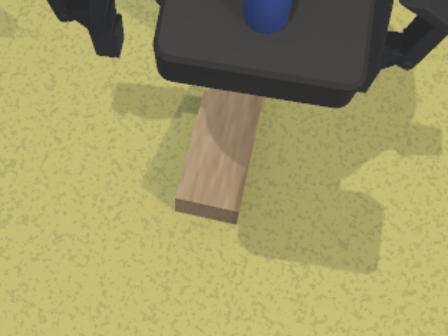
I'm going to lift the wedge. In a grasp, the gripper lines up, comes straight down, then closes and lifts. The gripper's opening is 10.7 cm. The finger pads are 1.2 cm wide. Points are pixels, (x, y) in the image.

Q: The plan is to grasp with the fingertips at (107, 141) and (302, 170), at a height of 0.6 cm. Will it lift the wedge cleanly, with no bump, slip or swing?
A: Yes
